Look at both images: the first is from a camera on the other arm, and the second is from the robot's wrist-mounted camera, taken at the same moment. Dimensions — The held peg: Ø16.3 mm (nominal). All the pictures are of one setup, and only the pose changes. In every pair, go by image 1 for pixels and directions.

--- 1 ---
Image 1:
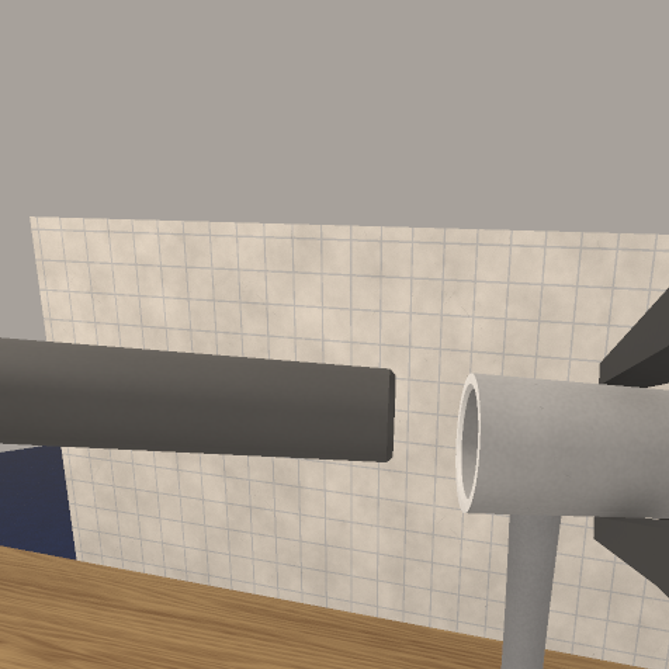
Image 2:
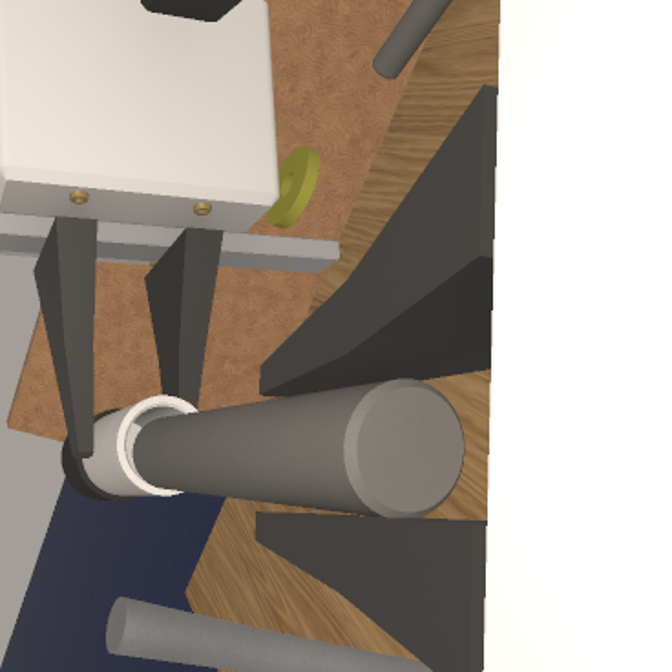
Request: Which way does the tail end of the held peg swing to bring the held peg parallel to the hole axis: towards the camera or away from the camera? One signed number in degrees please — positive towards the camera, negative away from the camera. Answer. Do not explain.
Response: +2.9

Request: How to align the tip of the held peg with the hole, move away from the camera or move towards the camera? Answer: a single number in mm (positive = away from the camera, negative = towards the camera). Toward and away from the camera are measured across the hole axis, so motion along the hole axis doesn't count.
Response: -2.9

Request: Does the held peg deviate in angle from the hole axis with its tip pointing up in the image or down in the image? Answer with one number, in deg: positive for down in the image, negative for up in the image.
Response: -0.1
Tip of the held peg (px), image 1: [394, 416]

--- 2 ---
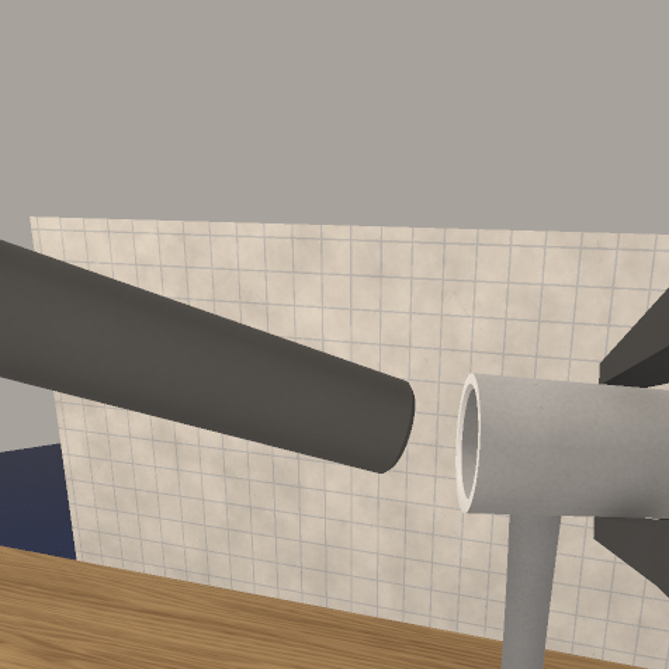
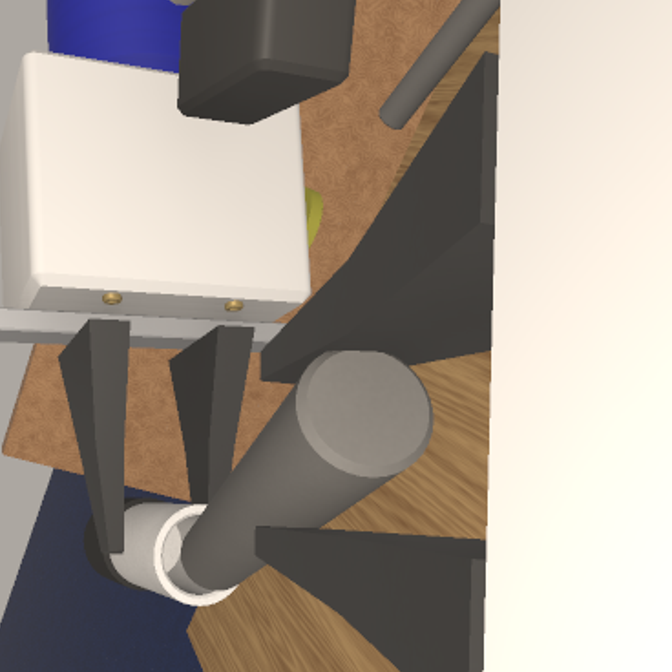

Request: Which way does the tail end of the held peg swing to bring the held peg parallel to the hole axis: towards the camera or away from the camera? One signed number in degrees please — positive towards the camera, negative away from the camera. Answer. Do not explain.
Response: -15.4

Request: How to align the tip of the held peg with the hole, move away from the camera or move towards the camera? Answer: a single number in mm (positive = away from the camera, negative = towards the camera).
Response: +0.7

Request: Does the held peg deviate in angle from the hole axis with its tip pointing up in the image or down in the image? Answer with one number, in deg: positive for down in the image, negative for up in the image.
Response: +12.7
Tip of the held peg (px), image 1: [397, 428]

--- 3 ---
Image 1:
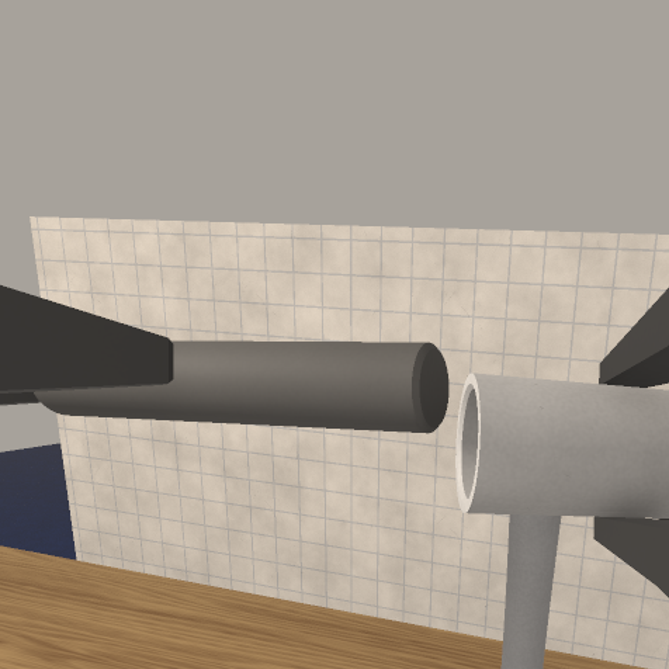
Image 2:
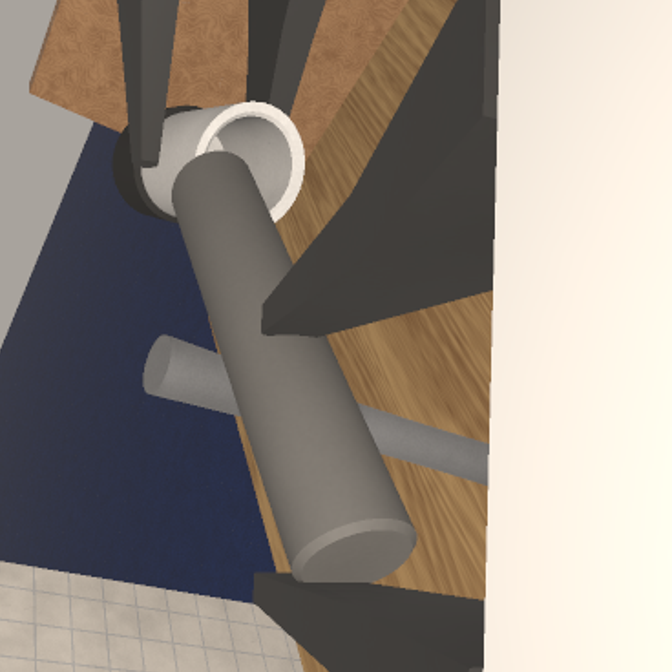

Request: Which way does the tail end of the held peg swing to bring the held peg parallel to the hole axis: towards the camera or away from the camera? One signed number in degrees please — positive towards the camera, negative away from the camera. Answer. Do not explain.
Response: +28.4

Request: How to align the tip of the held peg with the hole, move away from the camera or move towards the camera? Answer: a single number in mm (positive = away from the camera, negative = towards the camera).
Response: -5.6
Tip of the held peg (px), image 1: [435, 388]

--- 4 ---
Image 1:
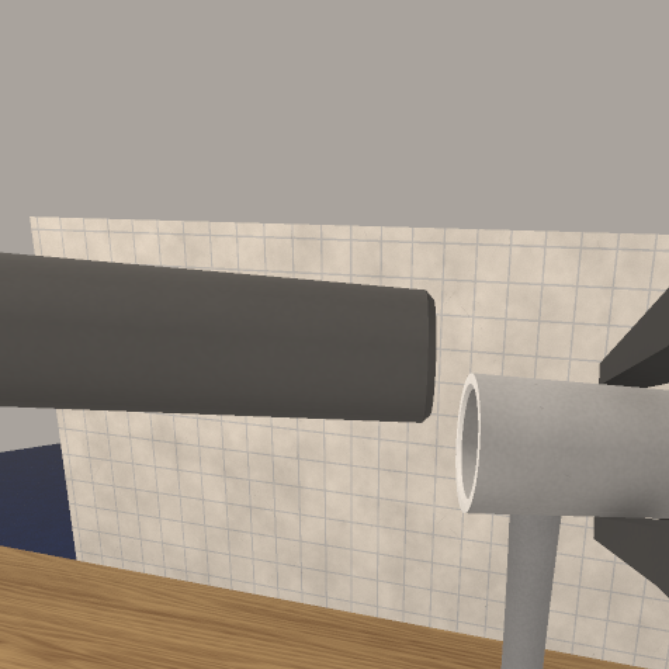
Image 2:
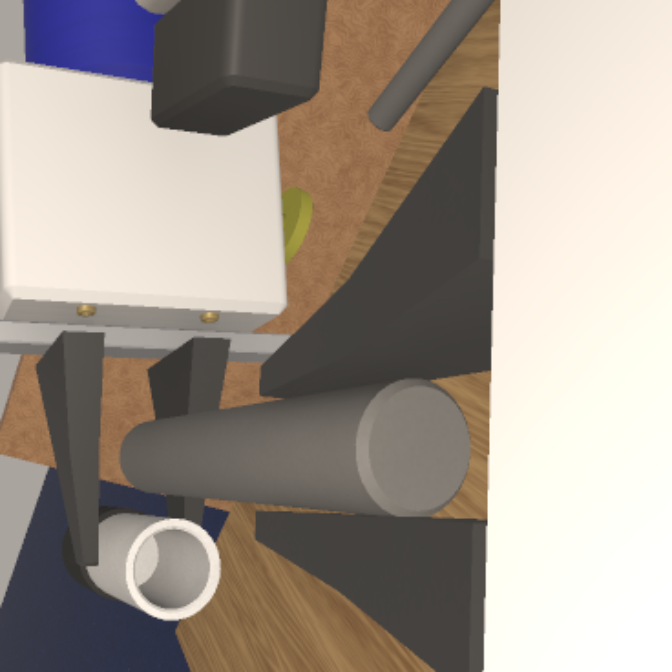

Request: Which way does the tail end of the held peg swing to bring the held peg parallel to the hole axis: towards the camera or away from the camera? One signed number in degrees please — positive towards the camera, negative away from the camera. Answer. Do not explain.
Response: +1.4

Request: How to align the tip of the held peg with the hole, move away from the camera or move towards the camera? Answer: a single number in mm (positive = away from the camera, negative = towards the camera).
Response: +25.5

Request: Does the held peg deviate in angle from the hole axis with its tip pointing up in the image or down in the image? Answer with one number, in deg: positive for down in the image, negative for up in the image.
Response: -1.5
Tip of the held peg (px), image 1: [431, 358]

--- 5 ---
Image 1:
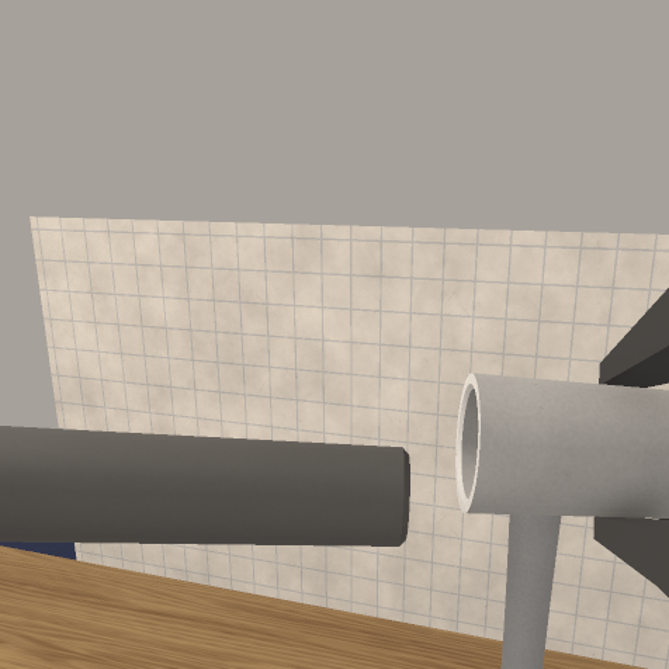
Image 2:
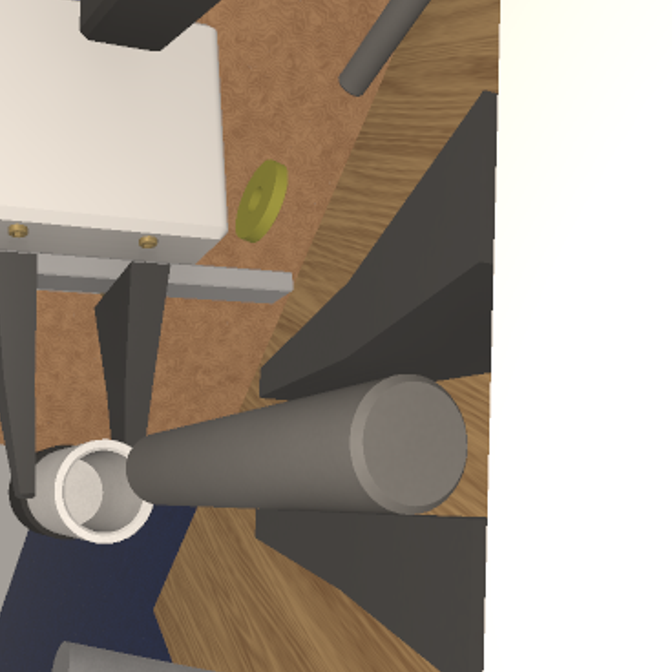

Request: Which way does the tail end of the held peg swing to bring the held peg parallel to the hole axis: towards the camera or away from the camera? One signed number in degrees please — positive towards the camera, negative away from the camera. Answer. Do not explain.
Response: 0.0

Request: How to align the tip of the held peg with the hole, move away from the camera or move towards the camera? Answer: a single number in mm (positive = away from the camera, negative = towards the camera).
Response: +5.1

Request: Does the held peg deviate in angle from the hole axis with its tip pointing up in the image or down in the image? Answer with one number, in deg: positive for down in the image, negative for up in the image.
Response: 0.0
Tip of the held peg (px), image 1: [406, 497]
